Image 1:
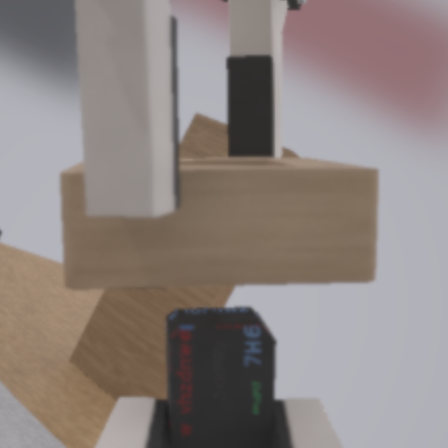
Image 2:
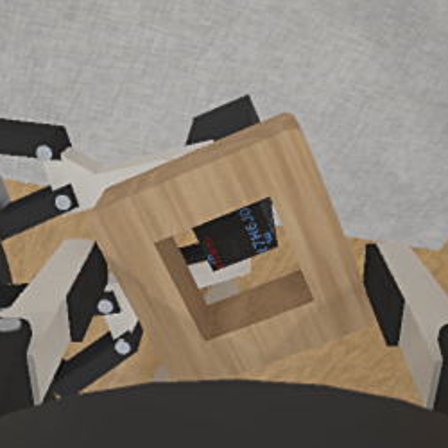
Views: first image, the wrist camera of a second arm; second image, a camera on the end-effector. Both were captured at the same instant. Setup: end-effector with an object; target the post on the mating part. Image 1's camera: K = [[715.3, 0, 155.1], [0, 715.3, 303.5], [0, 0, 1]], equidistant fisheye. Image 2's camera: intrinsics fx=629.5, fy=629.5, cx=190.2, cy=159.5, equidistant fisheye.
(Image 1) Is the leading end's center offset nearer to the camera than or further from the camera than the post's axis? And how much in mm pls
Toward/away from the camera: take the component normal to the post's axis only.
further, 1.5 mm

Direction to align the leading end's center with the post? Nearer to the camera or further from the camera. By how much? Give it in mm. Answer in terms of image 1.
nearer, 1.5 mm

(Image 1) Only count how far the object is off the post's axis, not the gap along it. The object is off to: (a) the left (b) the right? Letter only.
a

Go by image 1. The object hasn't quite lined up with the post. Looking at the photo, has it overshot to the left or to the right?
It has overshot to the left.

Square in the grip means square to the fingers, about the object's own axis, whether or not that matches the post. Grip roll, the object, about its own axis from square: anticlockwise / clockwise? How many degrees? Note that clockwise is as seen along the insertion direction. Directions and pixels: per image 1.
anticlockwise, 24°

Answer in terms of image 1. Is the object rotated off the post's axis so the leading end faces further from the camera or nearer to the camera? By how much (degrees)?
0°
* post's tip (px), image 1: (217, 317)
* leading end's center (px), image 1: (209, 258)
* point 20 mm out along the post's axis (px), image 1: (217, 208)
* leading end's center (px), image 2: (235, 241)
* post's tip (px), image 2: (231, 232)
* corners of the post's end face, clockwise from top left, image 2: (193, 218), (246, 196), (268, 246), (216, 266)
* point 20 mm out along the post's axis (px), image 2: (230, 265)
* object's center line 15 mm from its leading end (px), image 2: (235, 268)
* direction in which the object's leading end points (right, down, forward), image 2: [0.06, -0.26, 0.96]
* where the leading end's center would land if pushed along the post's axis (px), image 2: (235, 225)
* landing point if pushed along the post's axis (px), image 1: (209, 315)
